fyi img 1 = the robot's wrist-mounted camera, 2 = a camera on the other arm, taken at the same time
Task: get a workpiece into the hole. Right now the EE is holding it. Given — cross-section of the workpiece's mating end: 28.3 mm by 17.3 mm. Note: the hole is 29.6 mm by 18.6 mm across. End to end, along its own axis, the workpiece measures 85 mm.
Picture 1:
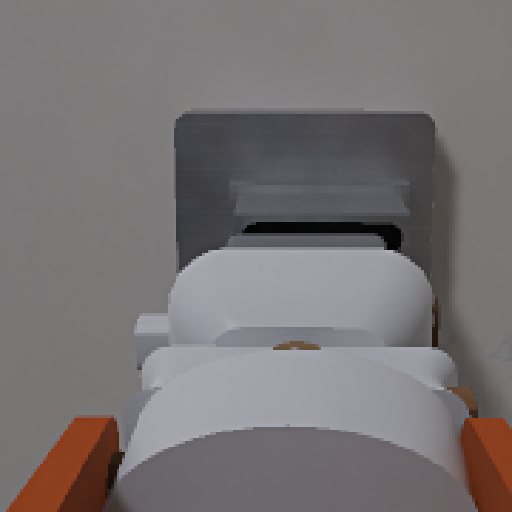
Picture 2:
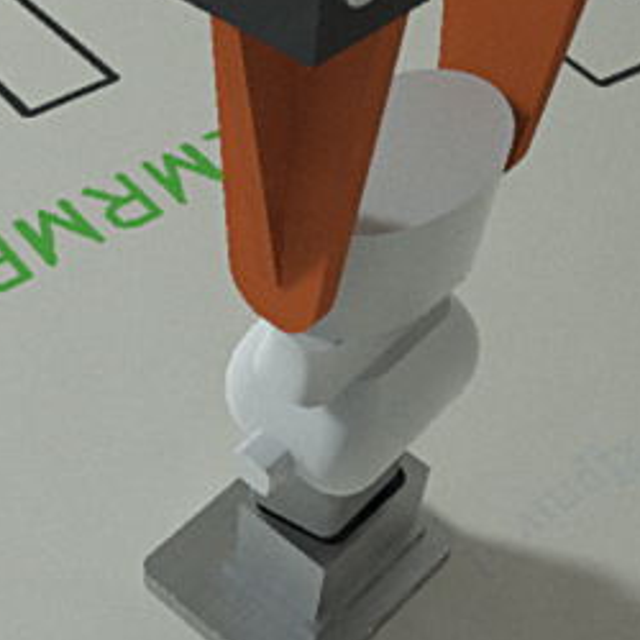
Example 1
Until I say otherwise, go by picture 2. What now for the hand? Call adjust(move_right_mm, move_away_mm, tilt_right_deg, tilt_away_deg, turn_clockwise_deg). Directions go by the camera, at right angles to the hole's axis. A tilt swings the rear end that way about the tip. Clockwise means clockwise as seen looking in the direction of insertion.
adjust(1.5, 2.5, -2, 3, 1)

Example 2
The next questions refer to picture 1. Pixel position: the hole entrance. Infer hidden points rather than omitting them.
(321,271)

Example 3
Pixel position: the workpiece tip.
(306,279)

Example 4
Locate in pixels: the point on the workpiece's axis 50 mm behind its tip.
(298,392)

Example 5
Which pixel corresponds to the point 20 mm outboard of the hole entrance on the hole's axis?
(324,301)

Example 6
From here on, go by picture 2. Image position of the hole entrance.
(337,484)

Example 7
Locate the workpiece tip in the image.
(330,478)

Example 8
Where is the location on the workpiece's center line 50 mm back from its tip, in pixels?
(367,311)

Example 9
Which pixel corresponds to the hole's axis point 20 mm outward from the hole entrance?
(348,422)

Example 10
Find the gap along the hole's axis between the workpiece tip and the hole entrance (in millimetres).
5.2 mm

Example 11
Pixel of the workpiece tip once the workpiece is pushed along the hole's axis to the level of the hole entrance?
(327,494)

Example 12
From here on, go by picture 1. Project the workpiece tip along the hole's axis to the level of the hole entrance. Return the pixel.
(305,271)
